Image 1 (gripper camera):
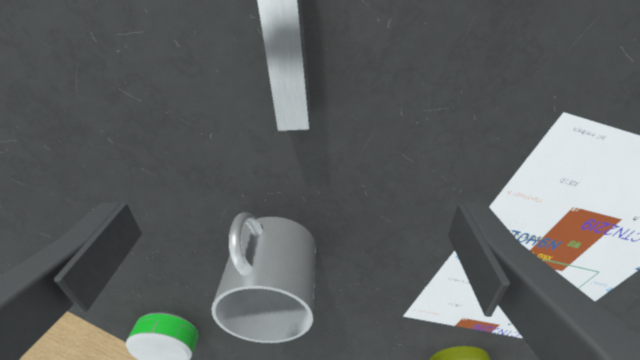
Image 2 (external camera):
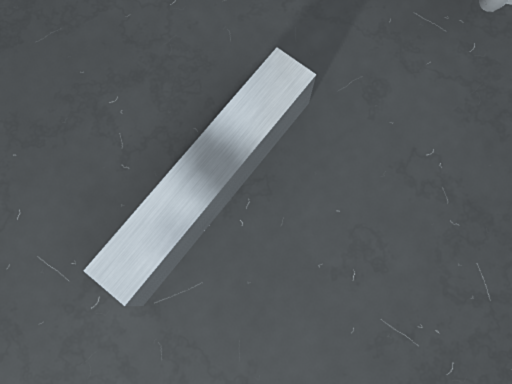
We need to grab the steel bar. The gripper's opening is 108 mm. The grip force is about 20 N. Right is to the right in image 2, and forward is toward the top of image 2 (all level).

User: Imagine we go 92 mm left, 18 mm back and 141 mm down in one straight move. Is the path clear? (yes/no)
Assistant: no
